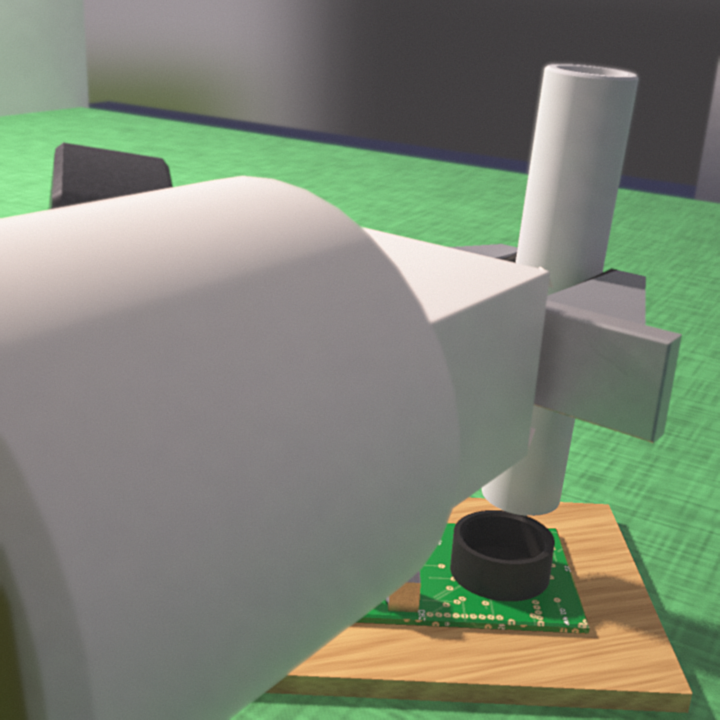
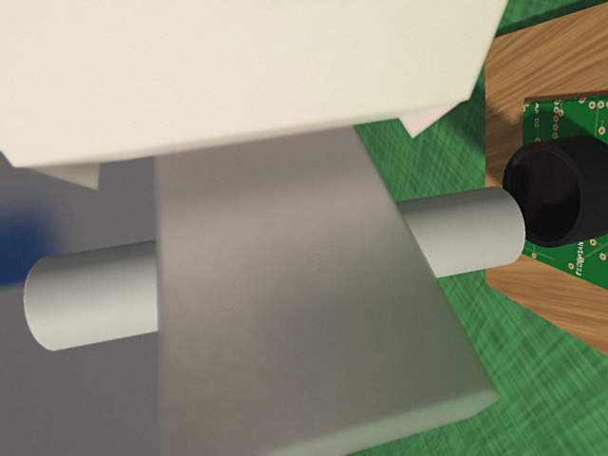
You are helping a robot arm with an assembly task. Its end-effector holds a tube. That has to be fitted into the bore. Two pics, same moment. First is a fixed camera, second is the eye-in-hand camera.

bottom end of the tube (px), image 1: [520, 494]
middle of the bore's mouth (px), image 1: [504, 535]
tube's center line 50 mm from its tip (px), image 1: [549, 322]
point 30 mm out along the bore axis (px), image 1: [516, 434]
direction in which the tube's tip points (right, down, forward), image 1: [-0.08, 0.92, 0.39]
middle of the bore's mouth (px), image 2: [538, 195]
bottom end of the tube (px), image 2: [496, 225]
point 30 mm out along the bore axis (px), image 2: [430, 217]
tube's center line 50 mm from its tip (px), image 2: [313, 257]
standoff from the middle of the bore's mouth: 8 mm
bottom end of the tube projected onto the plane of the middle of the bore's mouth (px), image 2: [524, 219]
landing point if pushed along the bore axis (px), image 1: [517, 521]
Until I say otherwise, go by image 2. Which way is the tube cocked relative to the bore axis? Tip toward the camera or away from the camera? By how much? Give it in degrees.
toward, 1°
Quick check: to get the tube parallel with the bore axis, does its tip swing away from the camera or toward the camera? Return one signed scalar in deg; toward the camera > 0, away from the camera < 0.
-1
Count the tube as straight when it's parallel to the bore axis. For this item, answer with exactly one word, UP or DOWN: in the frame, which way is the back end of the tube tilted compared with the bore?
UP
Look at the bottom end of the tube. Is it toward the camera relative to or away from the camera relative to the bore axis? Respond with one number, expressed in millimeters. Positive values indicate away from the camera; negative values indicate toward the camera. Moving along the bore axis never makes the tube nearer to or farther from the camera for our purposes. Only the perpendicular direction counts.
+7
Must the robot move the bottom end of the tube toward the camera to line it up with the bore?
yes
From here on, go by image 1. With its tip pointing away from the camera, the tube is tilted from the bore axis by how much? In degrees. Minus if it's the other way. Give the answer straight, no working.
+1
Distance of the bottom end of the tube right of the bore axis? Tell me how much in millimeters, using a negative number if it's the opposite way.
+3
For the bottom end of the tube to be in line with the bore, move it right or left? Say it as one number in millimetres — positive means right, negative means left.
-3
